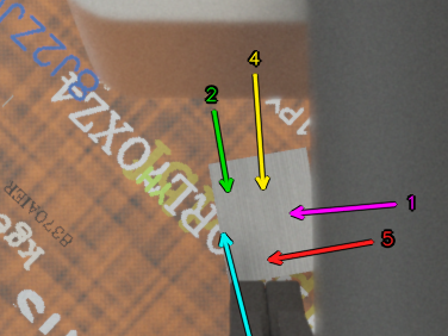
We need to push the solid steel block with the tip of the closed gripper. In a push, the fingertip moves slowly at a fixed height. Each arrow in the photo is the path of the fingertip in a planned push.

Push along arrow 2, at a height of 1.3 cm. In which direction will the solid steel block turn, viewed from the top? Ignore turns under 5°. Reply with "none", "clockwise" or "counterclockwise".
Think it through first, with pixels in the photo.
The push goes from [214, 111] to [227, 190].
In the photo, it goes mostly down.
The center of mass is at [265, 215].
The push's line passes left of the center of mass.
Pushing down, left of the center of mass, turns it counterclockwise.
Answer: counterclockwise
